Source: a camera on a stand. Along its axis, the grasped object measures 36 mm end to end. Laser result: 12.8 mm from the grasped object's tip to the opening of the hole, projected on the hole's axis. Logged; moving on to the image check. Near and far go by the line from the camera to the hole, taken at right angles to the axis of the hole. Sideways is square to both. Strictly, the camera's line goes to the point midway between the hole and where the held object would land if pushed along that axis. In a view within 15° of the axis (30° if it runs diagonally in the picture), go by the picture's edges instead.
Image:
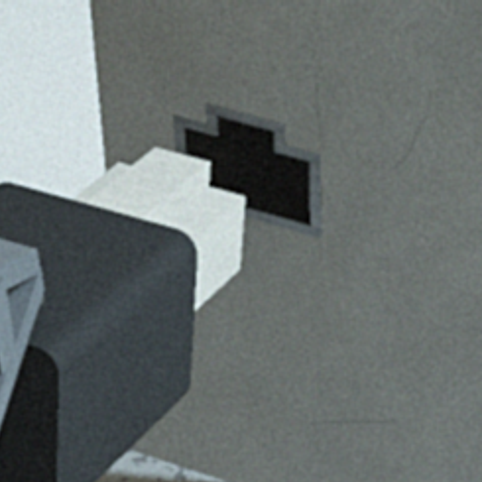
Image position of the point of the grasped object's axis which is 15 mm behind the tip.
[94, 288]

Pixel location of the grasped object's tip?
[180, 214]

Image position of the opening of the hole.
[247, 176]

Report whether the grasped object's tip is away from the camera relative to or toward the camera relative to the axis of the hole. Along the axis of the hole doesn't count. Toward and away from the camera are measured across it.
toward

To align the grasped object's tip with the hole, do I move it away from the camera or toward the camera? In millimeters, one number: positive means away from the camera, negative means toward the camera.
5

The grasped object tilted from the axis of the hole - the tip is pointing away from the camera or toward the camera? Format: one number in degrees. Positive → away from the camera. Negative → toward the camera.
12

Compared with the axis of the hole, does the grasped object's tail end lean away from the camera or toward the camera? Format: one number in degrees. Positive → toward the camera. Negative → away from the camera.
12

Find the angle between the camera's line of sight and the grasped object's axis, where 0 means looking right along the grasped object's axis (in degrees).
36°

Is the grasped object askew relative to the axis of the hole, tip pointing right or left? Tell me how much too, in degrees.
right, 7°

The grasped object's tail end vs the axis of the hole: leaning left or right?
left

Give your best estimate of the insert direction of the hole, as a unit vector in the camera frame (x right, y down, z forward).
[0.45, -0.67, 0.59]

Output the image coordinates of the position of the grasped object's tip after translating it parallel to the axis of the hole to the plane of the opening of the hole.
[248, 127]

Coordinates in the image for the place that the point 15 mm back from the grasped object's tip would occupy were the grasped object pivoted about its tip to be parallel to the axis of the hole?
[94, 325]
